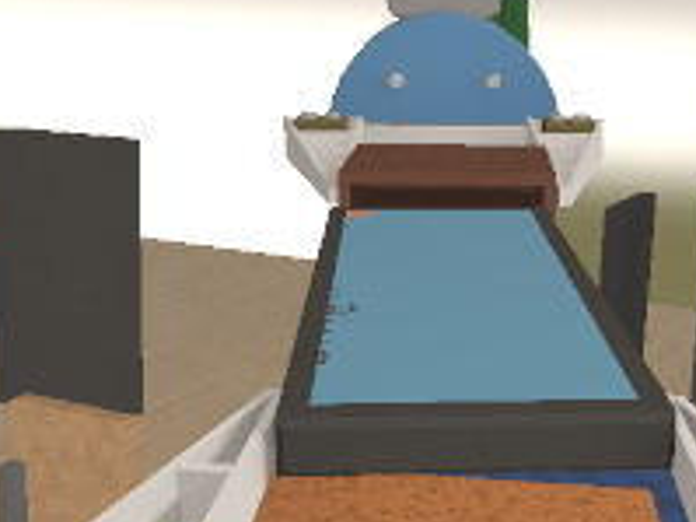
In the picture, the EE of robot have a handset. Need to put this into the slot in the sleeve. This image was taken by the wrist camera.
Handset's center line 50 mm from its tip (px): (449, 285)
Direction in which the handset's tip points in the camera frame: [-0.07, -0.27, 0.96]
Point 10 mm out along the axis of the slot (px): (445, 213)
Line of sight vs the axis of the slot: 12°
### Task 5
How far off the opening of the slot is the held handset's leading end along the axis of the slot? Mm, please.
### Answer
Can't tell exactly when looking along the axis: about 12 to 40 mm. A side view would help.
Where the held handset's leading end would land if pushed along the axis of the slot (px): (443, 190)
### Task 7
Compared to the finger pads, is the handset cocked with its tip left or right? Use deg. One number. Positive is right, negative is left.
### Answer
-4
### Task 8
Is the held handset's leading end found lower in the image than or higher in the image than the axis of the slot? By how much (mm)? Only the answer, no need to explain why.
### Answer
Higher, 3.8 mm
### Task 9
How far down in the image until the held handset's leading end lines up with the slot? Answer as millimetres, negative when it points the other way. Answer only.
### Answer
3.8
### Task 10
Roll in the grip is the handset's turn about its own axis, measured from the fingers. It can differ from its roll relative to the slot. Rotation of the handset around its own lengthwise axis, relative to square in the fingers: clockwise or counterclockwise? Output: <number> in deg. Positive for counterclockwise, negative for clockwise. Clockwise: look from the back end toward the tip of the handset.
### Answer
0
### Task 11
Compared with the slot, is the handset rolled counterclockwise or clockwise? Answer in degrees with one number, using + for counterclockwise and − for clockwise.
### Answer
0
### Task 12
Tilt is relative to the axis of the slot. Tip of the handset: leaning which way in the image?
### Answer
Left
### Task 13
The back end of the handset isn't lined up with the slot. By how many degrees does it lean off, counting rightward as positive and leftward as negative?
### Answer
+4°
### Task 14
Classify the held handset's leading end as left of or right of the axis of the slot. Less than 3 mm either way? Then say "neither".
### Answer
neither
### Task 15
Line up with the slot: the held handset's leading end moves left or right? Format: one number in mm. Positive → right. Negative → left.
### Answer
0.9
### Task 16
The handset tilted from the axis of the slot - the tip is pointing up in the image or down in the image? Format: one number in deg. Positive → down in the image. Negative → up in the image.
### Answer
0
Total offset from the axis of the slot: 3.9 mm
